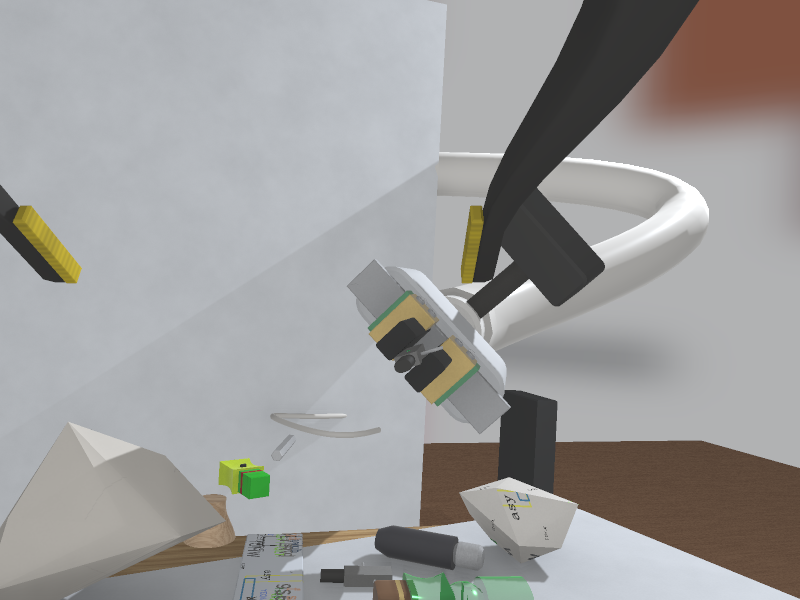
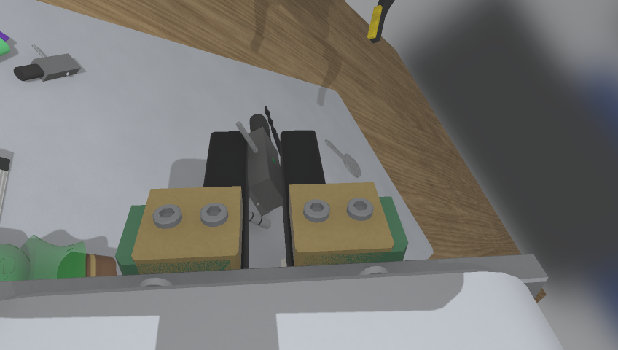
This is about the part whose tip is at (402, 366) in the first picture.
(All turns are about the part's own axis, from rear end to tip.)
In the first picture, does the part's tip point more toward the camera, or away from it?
toward

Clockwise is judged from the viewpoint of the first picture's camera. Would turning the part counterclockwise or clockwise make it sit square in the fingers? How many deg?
counterclockwise, 24.8°

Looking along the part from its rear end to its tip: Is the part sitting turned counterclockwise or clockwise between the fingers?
counterclockwise

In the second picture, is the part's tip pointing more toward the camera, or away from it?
away

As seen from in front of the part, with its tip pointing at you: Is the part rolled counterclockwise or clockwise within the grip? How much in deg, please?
clockwise, 24.8°
